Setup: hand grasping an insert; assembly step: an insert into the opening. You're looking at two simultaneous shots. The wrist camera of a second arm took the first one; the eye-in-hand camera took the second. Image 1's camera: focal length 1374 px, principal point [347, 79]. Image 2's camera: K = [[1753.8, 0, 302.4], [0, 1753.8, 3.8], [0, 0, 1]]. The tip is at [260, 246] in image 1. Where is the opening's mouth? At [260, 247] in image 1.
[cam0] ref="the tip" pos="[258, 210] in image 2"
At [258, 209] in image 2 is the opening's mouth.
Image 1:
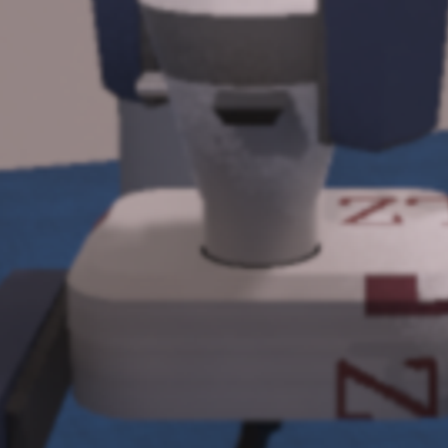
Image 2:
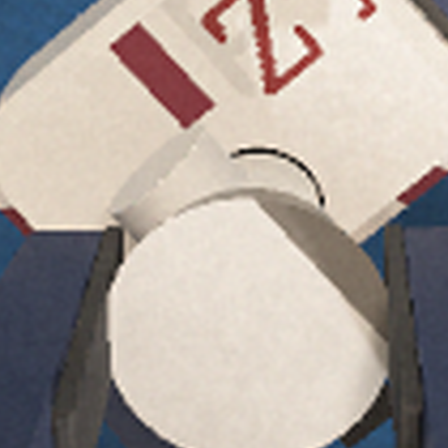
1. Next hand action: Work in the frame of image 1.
It's lined up and straight, so slide it straight in.
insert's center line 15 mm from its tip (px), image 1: [259, 118]
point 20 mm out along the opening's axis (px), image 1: [258, 76]
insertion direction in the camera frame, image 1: [0.00, 0.98, 0.21]
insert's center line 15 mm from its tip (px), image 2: [254, 269]
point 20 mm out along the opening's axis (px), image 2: [252, 290]
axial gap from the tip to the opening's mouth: 0.2 mm
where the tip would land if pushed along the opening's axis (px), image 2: [258, 209]
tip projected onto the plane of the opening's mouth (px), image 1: [260, 247]
